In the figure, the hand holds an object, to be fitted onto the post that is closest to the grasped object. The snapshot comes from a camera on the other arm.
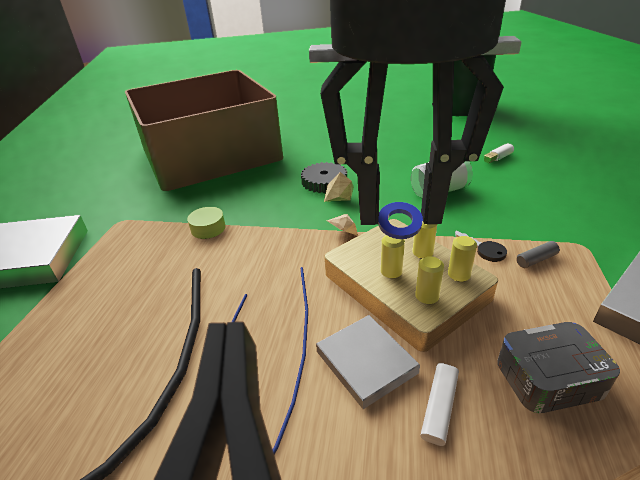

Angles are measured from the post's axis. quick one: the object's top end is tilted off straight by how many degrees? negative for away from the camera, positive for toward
+15°
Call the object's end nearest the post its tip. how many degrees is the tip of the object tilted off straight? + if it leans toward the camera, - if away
-15°
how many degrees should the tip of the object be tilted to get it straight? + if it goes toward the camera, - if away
+15°
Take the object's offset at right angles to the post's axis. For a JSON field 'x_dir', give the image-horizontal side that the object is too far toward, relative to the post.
right
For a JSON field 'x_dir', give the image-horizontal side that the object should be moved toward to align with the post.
left
